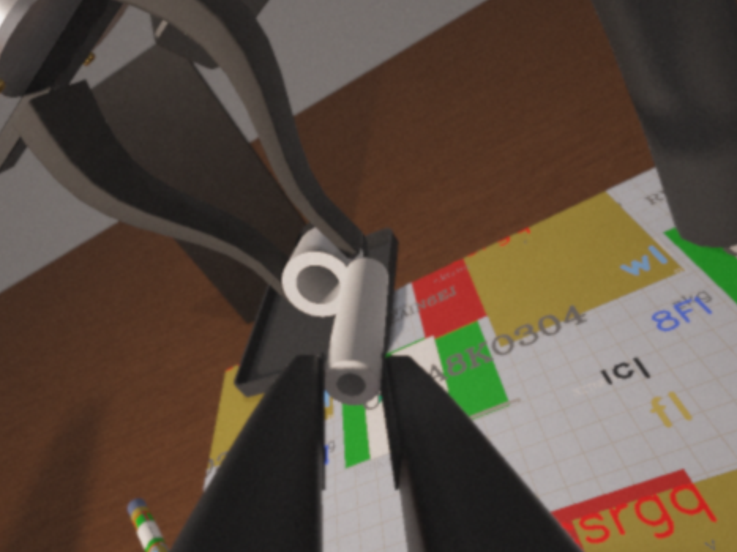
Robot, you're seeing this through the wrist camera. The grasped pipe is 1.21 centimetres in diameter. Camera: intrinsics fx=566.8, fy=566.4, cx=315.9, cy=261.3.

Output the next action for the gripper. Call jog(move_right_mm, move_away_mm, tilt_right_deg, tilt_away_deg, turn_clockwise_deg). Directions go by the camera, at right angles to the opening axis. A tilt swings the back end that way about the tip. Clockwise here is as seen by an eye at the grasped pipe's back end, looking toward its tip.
jog(-12.3, 9.3, -4, 1, 0)

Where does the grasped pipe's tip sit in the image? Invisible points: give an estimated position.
(366, 277)

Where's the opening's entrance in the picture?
(317, 284)

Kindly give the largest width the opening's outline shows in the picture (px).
46

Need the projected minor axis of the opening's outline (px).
39

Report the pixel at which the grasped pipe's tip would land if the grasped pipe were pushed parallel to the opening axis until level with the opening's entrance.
(367, 273)

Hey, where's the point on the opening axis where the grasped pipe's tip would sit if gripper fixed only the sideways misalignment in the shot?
(316, 288)

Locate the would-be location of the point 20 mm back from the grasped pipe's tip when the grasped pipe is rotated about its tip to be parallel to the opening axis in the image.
(355, 315)
